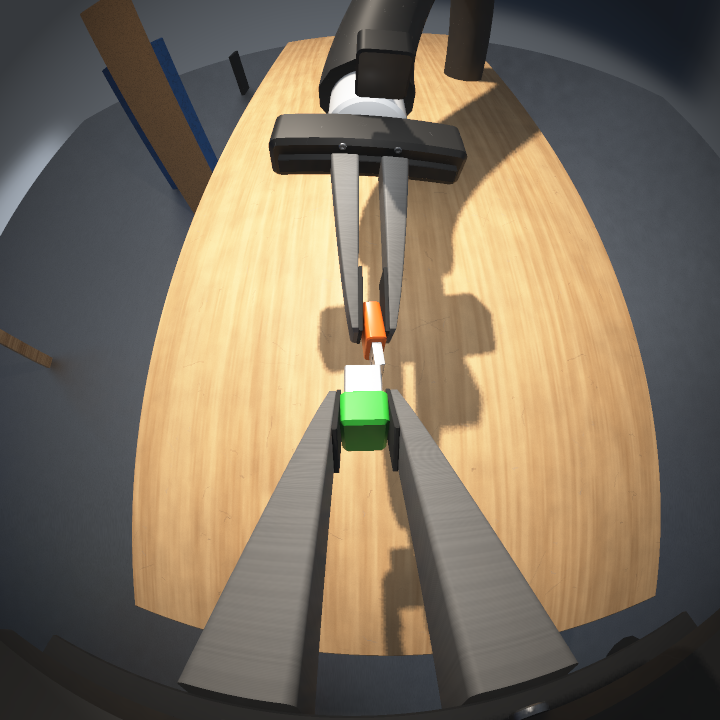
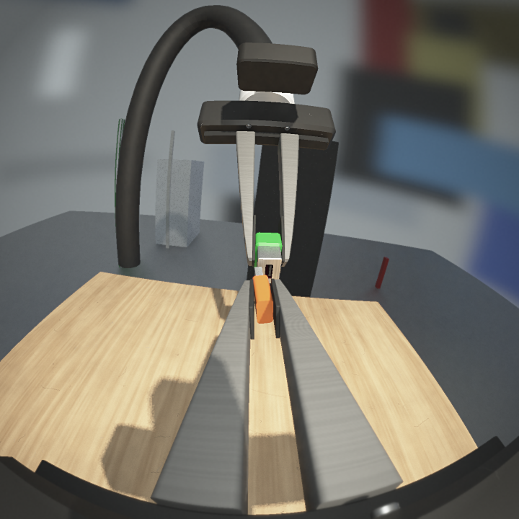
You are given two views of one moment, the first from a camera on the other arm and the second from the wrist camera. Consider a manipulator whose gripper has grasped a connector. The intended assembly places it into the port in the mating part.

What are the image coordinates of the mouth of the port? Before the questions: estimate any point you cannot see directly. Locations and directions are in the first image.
x=362, y=380
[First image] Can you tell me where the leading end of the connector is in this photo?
x=378, y=372
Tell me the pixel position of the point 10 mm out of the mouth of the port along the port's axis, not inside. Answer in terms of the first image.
x=362, y=362
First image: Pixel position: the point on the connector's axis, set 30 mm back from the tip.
x=370, y=319
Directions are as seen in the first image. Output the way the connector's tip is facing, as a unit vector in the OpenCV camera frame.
[0.10, 0.83, -0.55]
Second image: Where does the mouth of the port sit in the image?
x=268, y=271
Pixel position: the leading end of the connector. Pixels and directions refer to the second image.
x=258, y=274
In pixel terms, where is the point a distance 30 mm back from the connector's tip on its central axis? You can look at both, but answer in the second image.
x=264, y=308
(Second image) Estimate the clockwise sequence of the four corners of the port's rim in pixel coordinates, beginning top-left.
x=265, y=264, x=273, y=264, x=271, y=278, x=264, y=278
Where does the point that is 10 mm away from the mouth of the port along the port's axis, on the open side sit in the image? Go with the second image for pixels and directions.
x=269, y=282
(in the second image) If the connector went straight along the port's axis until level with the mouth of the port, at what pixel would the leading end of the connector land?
x=258, y=270
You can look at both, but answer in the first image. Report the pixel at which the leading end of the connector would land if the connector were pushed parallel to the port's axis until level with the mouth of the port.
x=379, y=379
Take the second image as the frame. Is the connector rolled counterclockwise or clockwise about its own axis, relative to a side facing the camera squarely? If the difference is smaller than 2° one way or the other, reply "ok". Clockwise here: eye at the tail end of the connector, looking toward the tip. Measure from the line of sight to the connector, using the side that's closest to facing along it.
Clockwise
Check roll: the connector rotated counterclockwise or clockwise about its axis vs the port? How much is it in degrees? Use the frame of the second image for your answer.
Counterclockwise, 4°
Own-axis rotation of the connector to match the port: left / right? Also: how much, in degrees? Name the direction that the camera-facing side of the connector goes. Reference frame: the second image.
Right, 4°
